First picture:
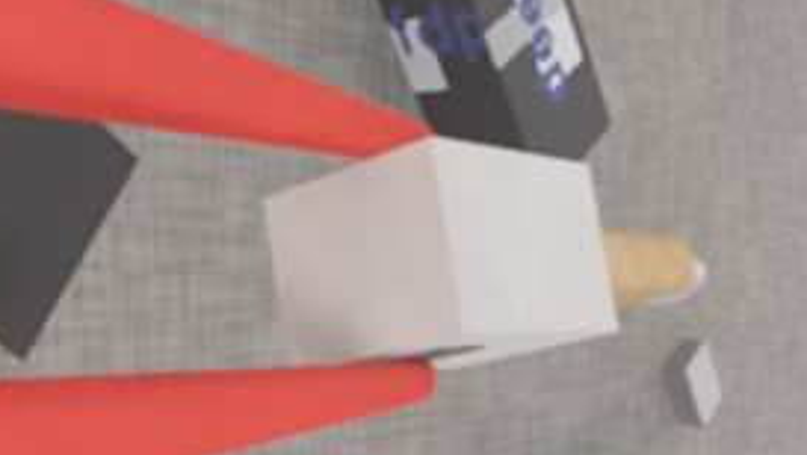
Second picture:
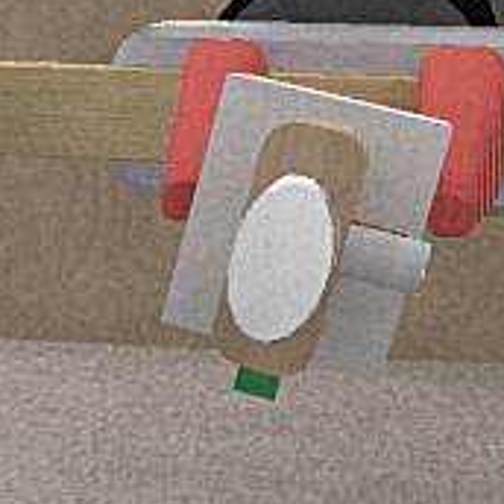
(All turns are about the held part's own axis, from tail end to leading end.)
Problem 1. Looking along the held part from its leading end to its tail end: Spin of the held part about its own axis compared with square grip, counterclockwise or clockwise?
Clockwise
